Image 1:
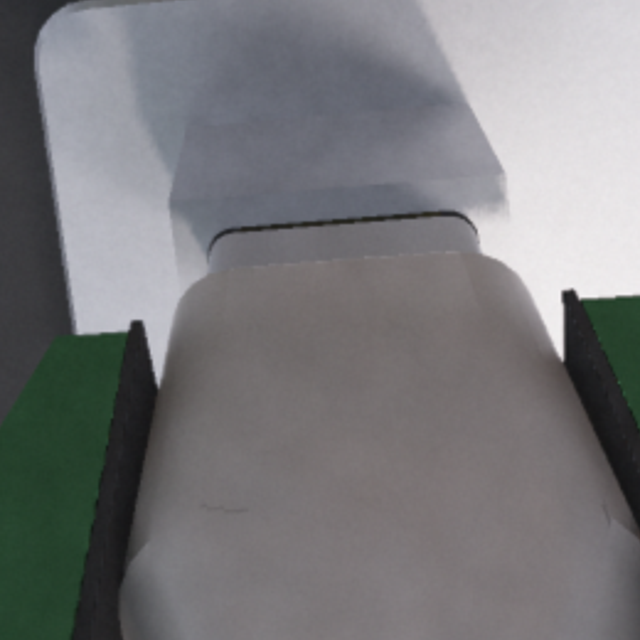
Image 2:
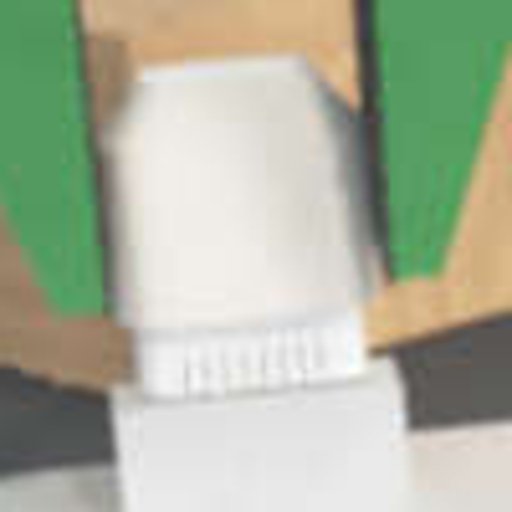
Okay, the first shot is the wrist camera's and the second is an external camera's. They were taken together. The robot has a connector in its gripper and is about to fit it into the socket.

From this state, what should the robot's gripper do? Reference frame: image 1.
It's lined up and straight, so guide it straight in.
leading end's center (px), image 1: (342, 252)
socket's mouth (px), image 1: (342, 252)
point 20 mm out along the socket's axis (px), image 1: (372, 505)
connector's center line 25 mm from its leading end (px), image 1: (385, 615)
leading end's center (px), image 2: (254, 383)
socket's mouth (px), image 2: (254, 385)
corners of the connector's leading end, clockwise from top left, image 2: (141, 388), (362, 365), (367, 378), (144, 402)
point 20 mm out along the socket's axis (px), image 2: (234, 183)
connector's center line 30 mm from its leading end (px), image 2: (223, 77)
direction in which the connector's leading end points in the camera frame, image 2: [0.06, 0.94, 0.34]
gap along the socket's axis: 0.2 mm
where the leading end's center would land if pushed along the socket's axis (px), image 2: (254, 385)
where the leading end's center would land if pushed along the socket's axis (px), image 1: (342, 251)
